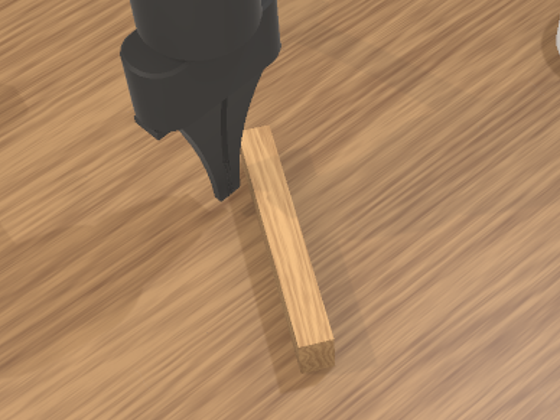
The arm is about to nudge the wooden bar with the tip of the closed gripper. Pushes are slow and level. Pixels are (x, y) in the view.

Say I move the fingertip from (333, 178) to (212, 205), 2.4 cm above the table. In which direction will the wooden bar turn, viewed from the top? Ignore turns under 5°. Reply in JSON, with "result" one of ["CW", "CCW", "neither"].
{"result": "CCW"}
